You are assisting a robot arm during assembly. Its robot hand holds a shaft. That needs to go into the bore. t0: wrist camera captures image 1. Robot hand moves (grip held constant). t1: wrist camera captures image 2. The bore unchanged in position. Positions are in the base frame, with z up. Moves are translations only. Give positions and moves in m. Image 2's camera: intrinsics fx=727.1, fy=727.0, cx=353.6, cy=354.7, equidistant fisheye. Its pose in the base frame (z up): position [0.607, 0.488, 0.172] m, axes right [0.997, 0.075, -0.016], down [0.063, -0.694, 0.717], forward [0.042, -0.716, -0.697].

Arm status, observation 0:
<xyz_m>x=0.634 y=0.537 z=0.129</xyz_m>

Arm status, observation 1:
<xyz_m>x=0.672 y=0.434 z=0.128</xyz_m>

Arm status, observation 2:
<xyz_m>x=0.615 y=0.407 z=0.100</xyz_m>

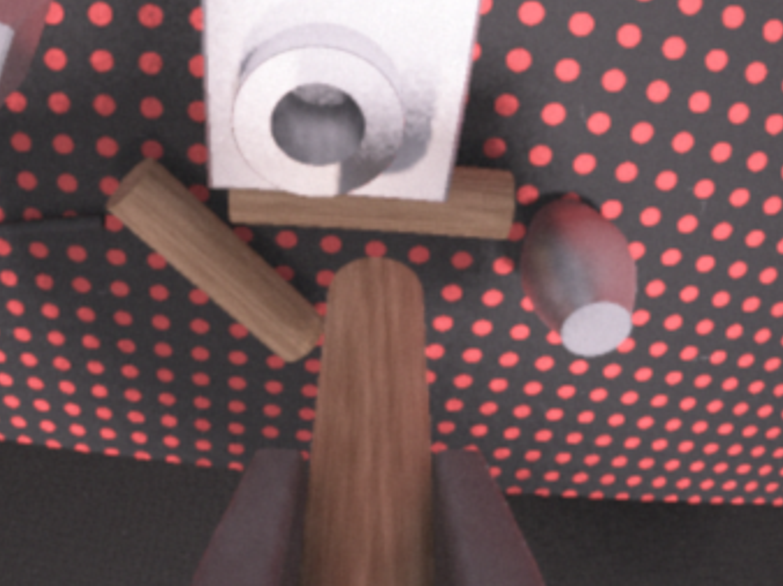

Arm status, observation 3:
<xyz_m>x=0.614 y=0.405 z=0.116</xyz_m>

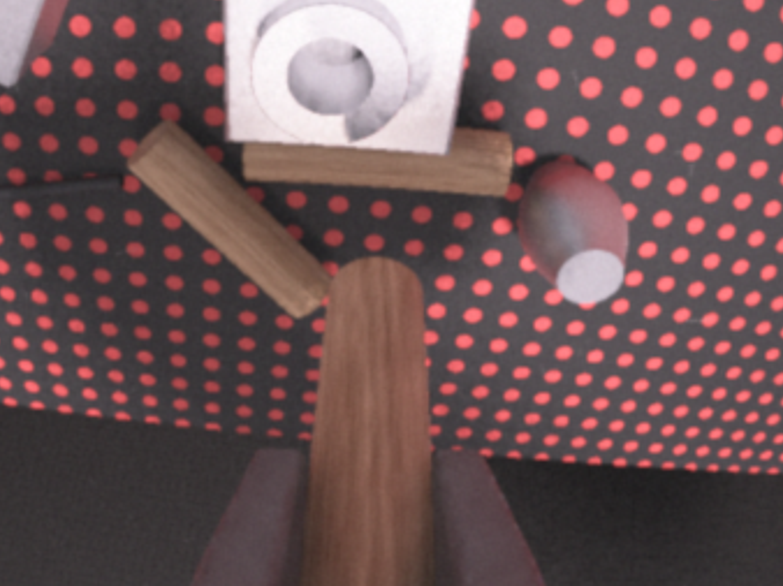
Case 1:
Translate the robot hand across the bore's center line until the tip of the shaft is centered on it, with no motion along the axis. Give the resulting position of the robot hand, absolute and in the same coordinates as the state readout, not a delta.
x=0.603 y=0.431 z=0.116
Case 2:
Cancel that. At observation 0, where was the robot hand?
x=0.634 y=0.537 z=0.129
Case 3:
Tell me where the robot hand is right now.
x=0.614 y=0.405 z=0.116
